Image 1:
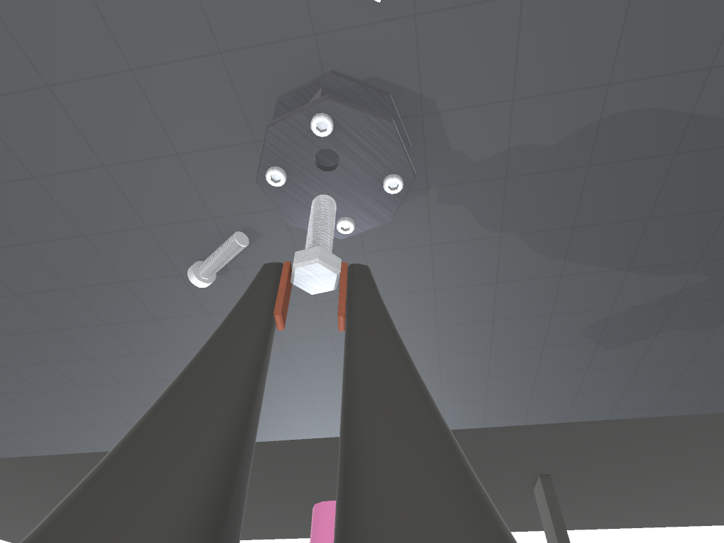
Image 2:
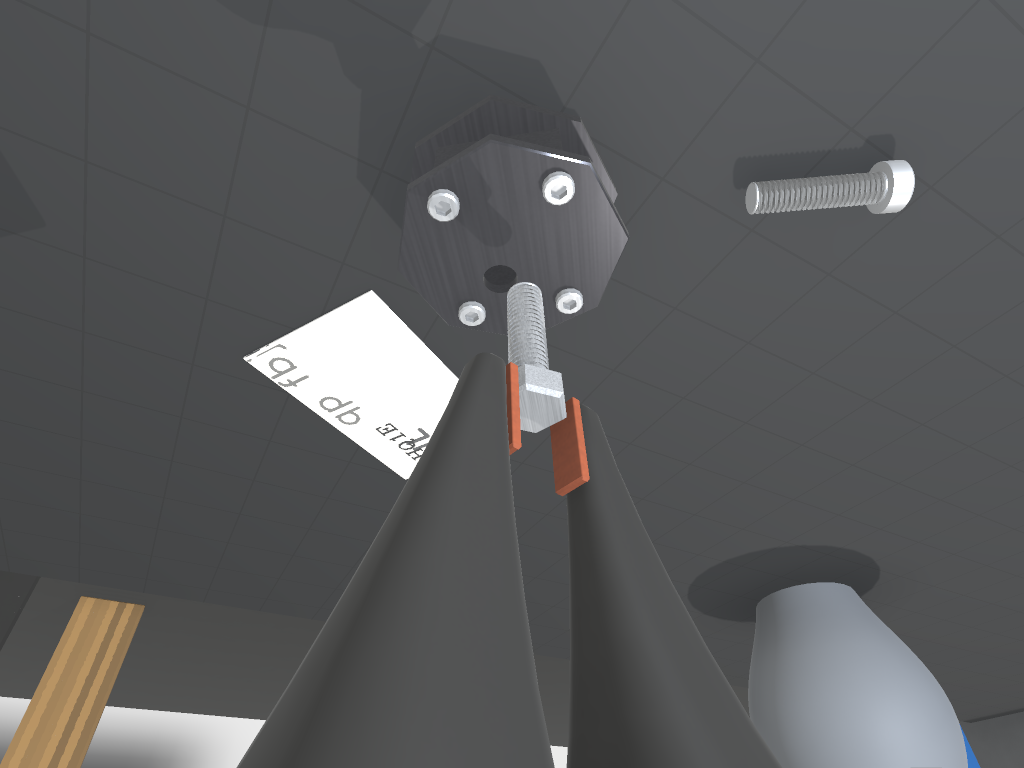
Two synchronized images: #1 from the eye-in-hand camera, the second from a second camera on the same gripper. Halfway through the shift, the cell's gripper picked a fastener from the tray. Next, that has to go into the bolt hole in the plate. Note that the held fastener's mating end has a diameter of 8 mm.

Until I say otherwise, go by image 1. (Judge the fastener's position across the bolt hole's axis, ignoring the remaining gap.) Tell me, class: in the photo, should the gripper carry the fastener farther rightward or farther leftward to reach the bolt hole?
It should carry it farther leftward.
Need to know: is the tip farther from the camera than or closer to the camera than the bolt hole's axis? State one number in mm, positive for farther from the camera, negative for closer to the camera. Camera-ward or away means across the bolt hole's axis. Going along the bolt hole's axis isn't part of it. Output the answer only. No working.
+7.8
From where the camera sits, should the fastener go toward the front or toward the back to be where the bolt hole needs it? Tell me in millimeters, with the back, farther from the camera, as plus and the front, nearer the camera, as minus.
-7.8 mm
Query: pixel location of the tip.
[324, 204]
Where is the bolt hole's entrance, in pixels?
[326, 160]
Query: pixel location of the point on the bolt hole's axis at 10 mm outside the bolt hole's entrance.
[324, 177]
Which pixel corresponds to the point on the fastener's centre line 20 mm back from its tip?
[319, 245]
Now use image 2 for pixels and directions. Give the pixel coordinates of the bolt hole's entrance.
[500, 279]
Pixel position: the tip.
[524, 295]
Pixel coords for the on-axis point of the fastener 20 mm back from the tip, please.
[528, 360]
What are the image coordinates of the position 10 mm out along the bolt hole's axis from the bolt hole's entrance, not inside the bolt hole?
[500, 306]
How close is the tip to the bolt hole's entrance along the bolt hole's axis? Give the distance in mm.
13.4 mm
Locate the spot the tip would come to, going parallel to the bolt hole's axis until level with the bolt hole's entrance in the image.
[522, 258]
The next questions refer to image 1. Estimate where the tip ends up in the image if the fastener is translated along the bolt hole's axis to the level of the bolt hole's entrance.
[327, 180]
